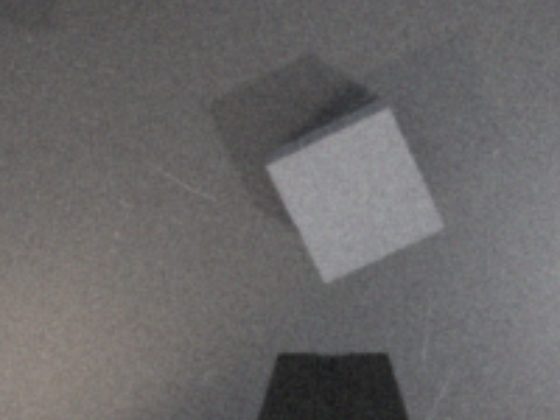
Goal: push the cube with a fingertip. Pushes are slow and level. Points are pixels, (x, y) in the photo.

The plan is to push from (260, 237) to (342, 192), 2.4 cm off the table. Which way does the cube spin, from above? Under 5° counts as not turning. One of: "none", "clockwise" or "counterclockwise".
none
